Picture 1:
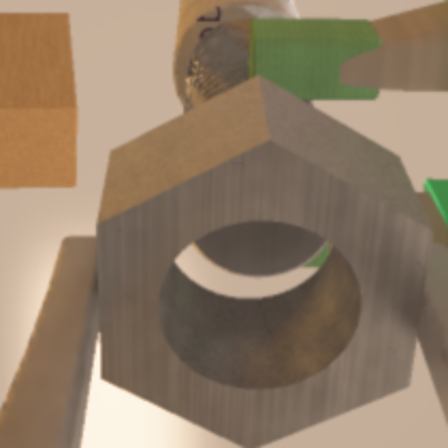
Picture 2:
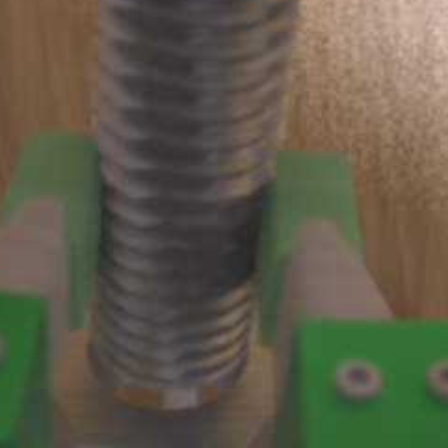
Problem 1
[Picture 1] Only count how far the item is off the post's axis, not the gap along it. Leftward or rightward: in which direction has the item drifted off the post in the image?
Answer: Leftward
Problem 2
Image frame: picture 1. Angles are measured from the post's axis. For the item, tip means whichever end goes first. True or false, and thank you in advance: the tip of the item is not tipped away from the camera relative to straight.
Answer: True
